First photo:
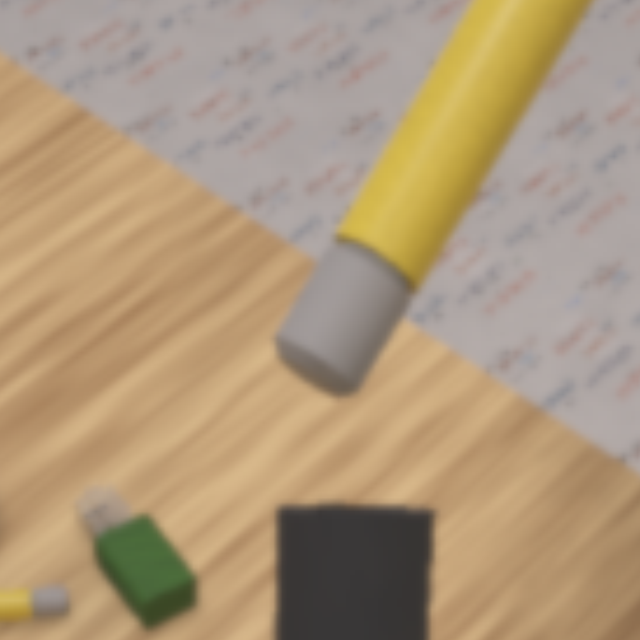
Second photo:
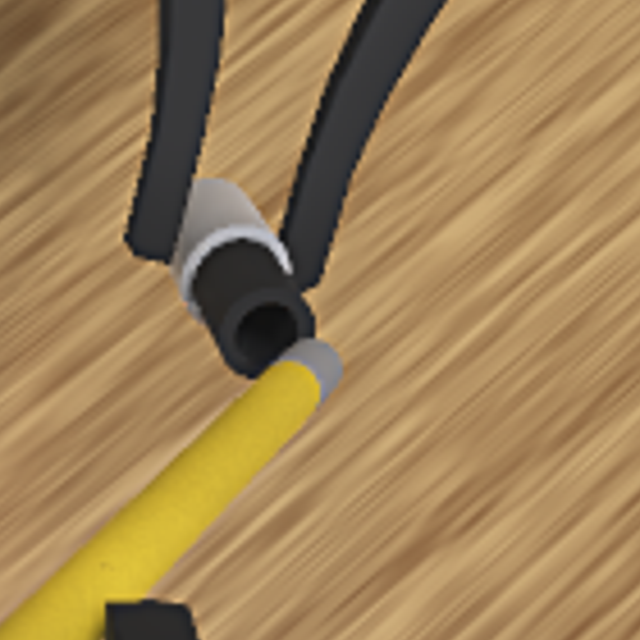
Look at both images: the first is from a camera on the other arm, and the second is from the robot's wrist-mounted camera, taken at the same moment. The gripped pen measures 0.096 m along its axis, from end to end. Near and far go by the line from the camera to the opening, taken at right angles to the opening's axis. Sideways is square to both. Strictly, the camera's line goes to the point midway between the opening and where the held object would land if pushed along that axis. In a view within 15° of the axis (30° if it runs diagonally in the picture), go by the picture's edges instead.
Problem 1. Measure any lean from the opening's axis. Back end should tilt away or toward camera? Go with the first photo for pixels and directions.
toward
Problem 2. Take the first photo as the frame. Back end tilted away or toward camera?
away
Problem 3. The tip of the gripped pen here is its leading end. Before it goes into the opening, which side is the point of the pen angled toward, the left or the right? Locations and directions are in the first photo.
It's angled toward the left.
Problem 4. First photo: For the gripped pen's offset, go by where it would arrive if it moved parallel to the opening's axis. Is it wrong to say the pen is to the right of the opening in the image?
Yes
